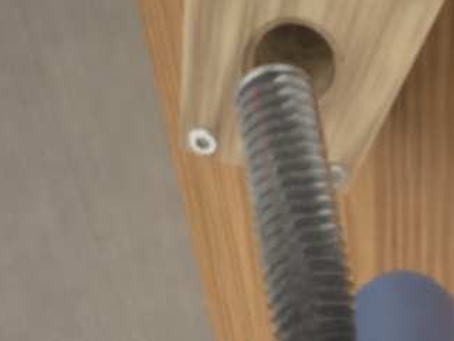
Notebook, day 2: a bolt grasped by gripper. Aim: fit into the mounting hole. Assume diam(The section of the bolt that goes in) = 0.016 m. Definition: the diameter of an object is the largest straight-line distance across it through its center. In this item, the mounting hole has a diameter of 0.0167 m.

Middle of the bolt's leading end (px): (274, 93)
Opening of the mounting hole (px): (293, 74)
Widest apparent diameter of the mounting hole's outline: 87 px
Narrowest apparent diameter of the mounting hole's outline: 81 px
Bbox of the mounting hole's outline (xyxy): [251, 28, 336, 112]
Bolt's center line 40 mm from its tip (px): (310, 291)
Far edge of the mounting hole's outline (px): (288, 112)
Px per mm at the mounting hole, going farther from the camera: 5.0
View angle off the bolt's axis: 51 degrees
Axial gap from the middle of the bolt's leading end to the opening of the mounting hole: 5.1 mm
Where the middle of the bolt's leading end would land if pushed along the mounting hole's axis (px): (276, 77)
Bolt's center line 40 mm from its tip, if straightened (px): (251, 258)
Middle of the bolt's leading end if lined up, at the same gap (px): (292, 89)

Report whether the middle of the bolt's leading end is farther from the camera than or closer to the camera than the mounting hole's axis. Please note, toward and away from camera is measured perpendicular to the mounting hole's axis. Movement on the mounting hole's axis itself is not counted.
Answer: Farther

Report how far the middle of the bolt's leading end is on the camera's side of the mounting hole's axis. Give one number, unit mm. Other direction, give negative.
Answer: -1.4

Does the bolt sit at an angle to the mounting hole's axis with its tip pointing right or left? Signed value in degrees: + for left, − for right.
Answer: +15

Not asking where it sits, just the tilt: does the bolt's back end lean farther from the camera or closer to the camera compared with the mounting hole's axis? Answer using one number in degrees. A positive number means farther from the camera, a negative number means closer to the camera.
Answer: +17

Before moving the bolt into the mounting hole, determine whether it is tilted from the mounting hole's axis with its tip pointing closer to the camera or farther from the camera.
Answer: Closer
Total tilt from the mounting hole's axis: 23 degrees
